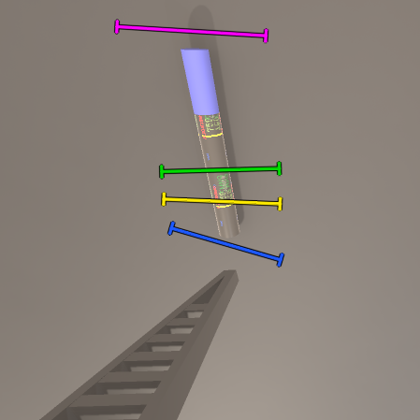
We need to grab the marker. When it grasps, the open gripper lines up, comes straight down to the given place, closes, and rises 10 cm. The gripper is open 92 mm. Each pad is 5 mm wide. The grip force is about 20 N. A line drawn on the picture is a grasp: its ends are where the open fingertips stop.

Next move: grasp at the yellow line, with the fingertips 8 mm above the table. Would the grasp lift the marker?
Yes.
